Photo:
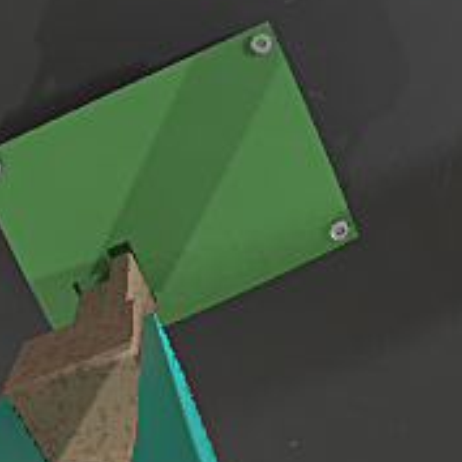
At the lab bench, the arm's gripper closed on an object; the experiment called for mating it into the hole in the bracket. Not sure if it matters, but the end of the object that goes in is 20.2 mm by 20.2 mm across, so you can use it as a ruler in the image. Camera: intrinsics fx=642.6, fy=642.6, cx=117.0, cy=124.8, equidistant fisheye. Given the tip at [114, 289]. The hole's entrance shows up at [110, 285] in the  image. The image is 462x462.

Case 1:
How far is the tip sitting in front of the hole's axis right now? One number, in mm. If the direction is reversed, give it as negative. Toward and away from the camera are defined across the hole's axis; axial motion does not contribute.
-0.7
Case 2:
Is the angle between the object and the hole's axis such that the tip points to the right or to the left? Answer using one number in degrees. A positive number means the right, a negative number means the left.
0
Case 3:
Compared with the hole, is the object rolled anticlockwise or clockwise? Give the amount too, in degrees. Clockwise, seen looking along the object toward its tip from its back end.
0°
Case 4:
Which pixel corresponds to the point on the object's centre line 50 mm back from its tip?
[106, 351]
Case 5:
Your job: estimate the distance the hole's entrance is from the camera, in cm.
21.2 cm
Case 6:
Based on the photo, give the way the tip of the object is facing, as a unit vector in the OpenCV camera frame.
[0.04, -0.07, 1.00]
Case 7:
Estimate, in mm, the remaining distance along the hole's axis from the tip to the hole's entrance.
Hard to tell from this far: probably 0 to 11 mm. A closer look would settle it.
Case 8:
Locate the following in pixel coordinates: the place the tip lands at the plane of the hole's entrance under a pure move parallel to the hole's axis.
[115, 287]
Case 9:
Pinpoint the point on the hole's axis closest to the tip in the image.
[110, 286]
